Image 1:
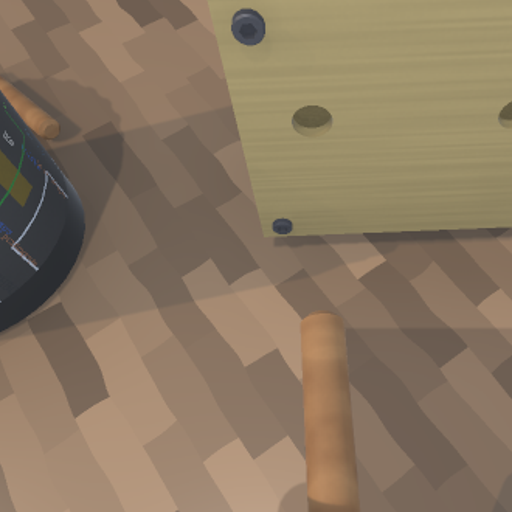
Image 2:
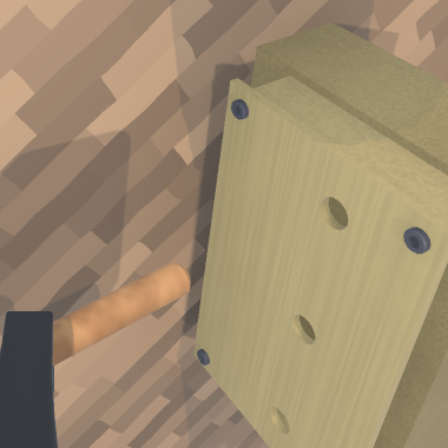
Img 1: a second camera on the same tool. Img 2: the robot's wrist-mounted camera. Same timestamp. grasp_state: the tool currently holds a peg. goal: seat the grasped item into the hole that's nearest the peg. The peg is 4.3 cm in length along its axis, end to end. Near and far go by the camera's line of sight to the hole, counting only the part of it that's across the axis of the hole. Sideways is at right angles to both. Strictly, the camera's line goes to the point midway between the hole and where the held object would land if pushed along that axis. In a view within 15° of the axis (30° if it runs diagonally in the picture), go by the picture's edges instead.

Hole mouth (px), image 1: (312, 121)
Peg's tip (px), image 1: (321, 316)
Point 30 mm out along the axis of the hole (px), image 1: (316, 254)
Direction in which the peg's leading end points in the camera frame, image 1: [-0.06, -0.89, 0.45]
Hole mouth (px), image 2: (334, 213)
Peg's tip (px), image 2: (183, 275)
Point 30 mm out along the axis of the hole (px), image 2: (230, 261)
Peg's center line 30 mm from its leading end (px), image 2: (57, 341)
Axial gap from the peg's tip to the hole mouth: 41 mm
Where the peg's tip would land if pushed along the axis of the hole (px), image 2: (326, 209)
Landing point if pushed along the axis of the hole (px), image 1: (314, 130)
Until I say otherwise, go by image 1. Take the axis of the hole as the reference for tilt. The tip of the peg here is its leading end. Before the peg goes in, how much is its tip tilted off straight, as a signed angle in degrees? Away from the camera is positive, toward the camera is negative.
+2°
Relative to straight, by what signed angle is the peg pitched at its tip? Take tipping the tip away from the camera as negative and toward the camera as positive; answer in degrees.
-2°
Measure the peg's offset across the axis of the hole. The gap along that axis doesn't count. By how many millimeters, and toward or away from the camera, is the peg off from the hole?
2 mm away from the camera.
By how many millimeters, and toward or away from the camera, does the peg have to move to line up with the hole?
2 mm toward the camera.
